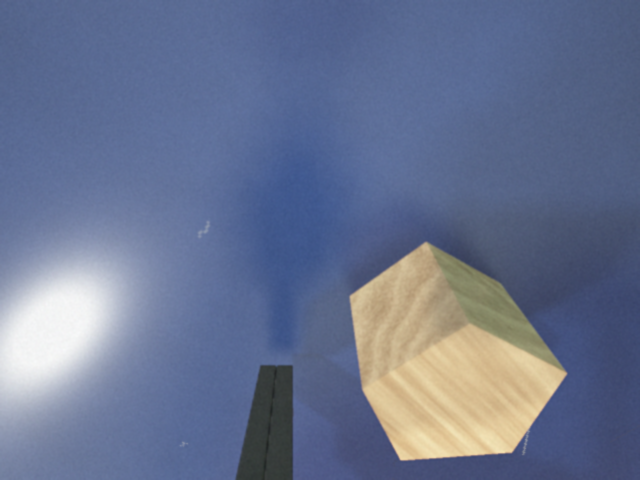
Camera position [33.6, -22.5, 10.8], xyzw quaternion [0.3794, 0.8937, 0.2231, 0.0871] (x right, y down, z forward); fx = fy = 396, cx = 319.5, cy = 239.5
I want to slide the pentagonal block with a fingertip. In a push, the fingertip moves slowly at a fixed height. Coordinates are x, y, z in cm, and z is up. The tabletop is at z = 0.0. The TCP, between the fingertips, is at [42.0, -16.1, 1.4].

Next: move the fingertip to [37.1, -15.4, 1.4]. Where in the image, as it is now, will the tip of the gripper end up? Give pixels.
[403, 317]

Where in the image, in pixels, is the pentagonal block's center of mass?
[440, 349]

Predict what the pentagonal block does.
It slides, and turns clockwise by about 30° (seen from above).
